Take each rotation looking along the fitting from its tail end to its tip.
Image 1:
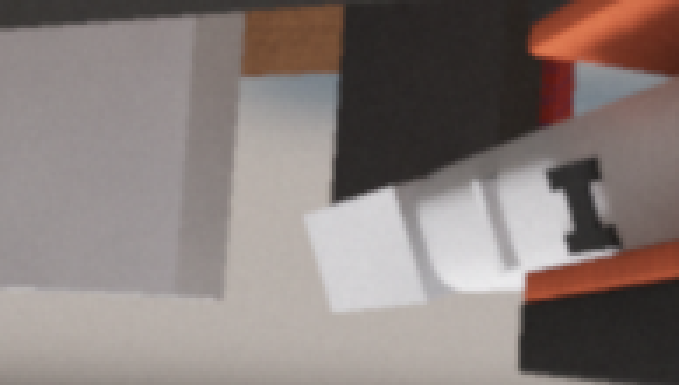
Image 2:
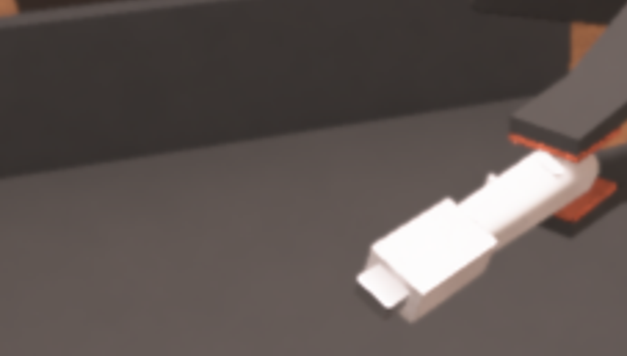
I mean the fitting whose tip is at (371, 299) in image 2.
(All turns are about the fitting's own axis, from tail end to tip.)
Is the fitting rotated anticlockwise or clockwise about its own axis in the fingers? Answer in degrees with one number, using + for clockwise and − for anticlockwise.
-21
